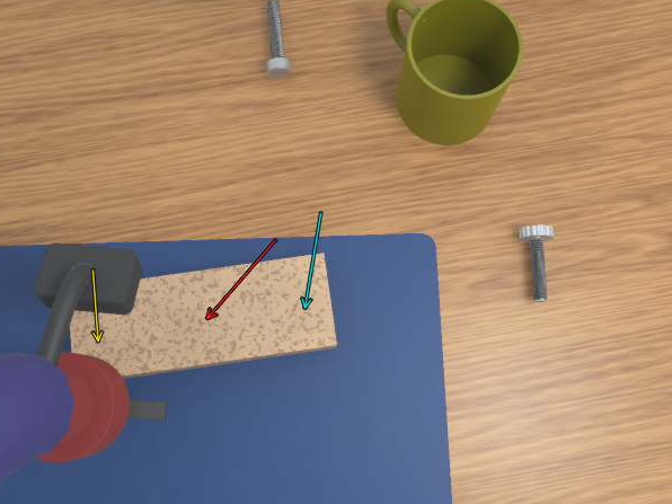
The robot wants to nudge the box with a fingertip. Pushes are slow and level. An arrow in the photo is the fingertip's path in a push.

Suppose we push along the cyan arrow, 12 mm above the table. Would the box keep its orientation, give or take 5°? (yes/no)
no
